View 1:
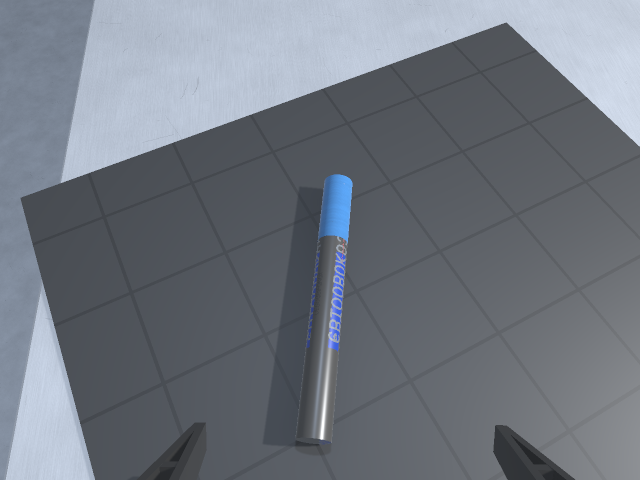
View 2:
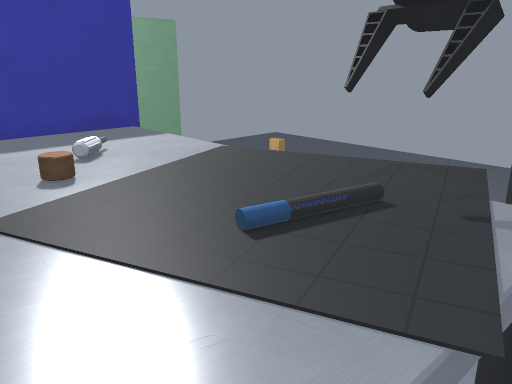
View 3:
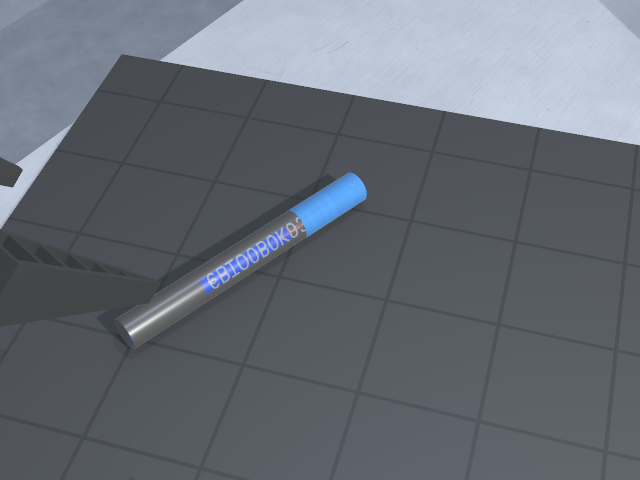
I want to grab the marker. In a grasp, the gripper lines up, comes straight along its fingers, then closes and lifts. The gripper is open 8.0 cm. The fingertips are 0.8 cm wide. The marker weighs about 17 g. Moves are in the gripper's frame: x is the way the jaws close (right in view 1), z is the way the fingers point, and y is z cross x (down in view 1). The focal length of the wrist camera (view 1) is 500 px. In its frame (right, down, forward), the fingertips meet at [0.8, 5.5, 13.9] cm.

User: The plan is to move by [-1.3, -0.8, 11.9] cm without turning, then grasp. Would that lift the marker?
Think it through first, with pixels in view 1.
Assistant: Open fingertips: [231, 290] and [388, 292]
Their height above the table: 0.7 cm
Way in: clear.
The fingers overlap it by 1.5 cm from their tips.
Width at the pads: 1.6 cm
Once gripped, the pads press on it head-on.
Weight: about 17 g
Center of mass: [327, 293]
The pads can hold that.
Answer: Yes.
